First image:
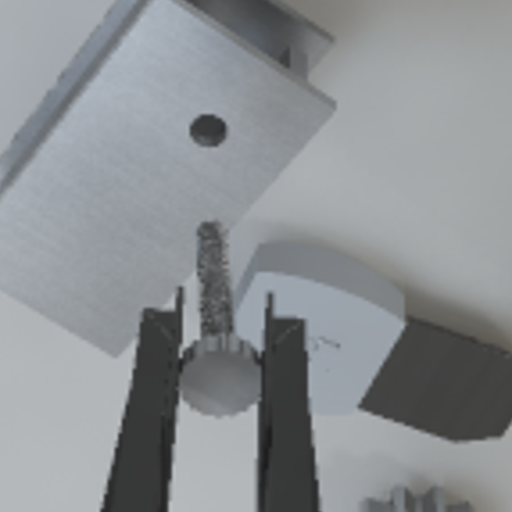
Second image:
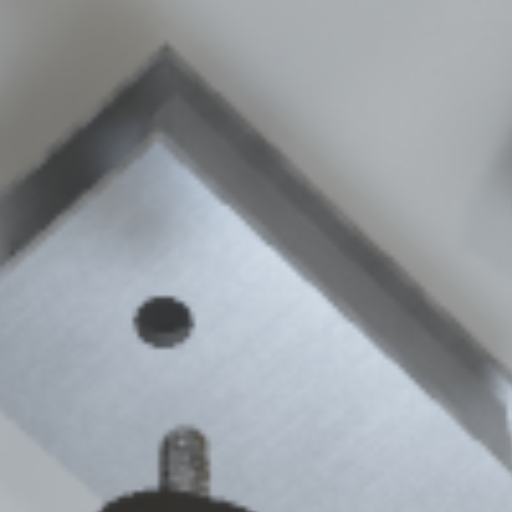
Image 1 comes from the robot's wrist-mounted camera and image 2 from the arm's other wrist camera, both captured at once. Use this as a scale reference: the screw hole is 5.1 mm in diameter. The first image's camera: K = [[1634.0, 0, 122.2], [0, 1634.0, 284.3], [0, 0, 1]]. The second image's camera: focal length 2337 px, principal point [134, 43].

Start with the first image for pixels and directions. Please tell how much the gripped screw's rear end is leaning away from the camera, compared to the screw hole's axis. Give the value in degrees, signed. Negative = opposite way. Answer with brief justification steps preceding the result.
Leading end at [211, 232]
30 mm back along its center line: [221, 383]
If it were straight, that would be at [198, 382]
The difference has a component of 1.2 px toward the camera
At about 7.2 px/mm, that's 1.2 / 7.2 = 0.2 mm
Its rear end leans asin(0.2 / 30) = 0° that way
Final answer: 0
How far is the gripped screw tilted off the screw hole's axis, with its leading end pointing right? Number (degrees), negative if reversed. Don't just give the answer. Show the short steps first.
Leading end at [211, 232]
30 mm back along its center line: [221, 383]
If it were straight, that would be at [198, 382]
The difference has a component of 22.6 px right
At about 9.2 px/mm, that's 22.6 / 9.2 = 2.5 mm
Its rear end leans asin(2.5 / 30) = 5° that way, so its leading end points left
Final answer: -5
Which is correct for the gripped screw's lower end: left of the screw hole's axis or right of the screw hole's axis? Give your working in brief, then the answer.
Leading end at [211, 232], screw hole at [208, 131]
Gap along the axis ≈ 21.5 mm
Pushed straight in, it lands at [218, 145]
Its miss has a component of 11.2 px right
Scale that way ≈ 7.46 px/mm
Offset = 11.2 / 7.46 = 1.5 mm
Final answer: right
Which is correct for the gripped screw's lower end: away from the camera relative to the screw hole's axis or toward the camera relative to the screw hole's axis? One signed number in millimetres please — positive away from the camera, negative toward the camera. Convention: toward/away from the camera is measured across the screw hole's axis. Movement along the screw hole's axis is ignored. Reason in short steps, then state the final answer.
The first image: leading end at [211, 232], screw hole at [208, 131]
The second image: leading end at [184, 447], screw hole at [163, 322]
Let g be the gap along the axis, d the offset away from the first image's camera, and s the offset to the right in the first image
s ≈ 1.5 mm
In the first image it looks 12.4 mm out along the axis: 0.5 g + 0.87 d - 0.01 s = 12.4
In the second image it looks 2.3 mm across the axis (right is positive): 0.98 d + 0.19 s = 2.3
Solving: g = 21.3 mm, d = 2.1 mm
Final answer: 2.1
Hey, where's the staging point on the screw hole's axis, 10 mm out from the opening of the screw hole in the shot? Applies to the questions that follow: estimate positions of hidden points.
[204, 169]
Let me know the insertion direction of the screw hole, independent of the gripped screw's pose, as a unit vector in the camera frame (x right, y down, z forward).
[0.09, -0.57, 0.81]
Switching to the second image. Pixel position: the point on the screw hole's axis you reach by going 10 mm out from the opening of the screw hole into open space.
[159, 382]
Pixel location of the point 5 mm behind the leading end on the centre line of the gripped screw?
[184, 478]
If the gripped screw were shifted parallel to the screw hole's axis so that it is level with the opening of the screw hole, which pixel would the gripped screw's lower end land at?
[190, 313]
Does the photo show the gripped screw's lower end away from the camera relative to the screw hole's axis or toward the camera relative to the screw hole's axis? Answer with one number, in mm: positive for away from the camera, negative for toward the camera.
-1.1
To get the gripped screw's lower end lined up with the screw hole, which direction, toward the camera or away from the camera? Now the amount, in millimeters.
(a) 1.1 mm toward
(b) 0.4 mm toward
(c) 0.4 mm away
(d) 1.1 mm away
d
